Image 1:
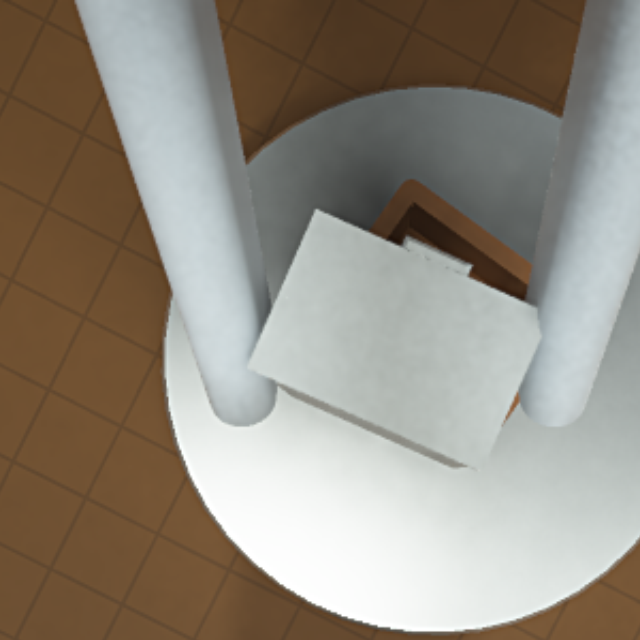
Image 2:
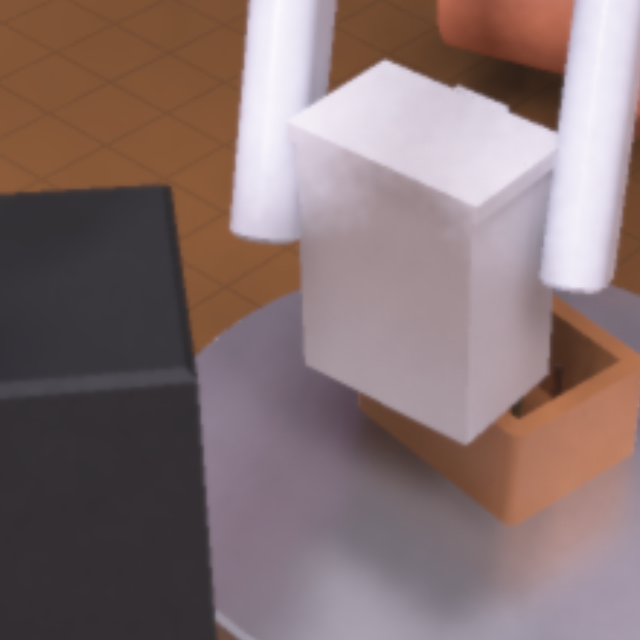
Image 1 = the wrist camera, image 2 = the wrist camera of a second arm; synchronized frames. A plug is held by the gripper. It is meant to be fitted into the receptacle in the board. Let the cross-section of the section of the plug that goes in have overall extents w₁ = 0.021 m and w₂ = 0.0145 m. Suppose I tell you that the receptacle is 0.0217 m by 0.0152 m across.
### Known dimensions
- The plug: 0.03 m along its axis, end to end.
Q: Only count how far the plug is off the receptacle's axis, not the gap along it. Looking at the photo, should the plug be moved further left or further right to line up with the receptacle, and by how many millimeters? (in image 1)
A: Further right, 6.3 mm
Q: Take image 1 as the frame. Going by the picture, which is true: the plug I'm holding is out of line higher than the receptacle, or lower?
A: lower
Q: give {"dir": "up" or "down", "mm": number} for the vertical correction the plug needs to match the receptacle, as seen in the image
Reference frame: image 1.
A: {"dir": "up", "mm": 8.1}
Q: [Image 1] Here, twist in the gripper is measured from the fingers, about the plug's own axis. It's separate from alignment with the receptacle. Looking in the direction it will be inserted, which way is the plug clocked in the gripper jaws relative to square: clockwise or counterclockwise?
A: Clockwise
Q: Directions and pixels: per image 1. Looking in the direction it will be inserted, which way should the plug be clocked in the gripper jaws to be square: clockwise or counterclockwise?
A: Counterclockwise
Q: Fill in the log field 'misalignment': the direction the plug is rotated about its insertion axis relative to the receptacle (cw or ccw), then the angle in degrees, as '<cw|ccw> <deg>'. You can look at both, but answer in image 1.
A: ccw 11
